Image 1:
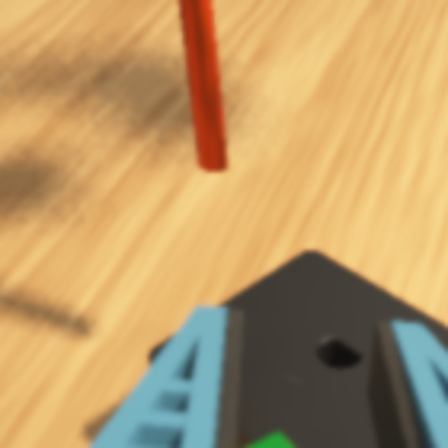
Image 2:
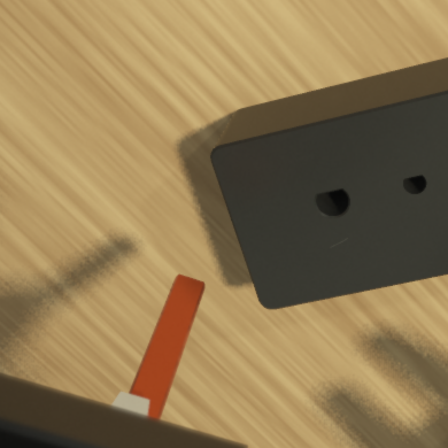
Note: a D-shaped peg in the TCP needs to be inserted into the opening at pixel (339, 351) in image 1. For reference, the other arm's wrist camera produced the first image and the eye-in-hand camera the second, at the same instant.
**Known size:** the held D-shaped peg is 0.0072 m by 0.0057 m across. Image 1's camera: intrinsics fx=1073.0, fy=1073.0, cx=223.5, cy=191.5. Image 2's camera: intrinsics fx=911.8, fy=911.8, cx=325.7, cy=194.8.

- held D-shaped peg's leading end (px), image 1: (216, 162)
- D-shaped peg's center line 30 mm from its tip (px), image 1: (201, 24)
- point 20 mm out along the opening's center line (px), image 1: (342, 269)
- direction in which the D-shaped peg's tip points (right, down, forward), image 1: [0.08, 0.79, 0.61]
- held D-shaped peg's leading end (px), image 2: (189, 284)
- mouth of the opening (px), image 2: (332, 201)
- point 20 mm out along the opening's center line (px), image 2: (325, 236)
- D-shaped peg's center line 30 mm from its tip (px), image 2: (159, 365)
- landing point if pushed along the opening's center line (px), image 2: (214, 231)
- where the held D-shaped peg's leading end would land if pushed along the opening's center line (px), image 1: (220, 278)

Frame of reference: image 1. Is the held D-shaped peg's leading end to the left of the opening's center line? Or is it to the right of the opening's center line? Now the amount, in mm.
left, 23.3 mm

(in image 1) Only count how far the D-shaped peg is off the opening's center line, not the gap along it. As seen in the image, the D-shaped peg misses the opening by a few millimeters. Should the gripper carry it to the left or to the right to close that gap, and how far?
To the right, 23.3 mm

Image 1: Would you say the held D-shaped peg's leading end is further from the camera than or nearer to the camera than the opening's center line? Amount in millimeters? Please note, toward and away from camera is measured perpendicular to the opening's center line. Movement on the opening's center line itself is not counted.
further, 21.5 mm

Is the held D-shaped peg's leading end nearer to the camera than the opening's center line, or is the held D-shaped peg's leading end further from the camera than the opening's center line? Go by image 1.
further

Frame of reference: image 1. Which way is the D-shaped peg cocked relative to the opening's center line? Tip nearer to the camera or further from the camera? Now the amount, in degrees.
further, 3 degrees

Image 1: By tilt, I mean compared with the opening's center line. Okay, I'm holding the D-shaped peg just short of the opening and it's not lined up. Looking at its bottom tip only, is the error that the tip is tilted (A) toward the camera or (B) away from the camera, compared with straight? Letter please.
B

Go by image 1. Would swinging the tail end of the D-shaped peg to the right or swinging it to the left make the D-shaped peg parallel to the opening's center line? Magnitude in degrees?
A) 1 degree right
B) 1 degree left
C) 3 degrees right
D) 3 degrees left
C

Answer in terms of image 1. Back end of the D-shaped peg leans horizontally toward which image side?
Left

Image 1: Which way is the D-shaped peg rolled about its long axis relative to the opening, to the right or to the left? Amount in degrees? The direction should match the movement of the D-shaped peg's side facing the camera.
left, 35 degrees

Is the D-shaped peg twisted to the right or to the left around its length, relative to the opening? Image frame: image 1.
left
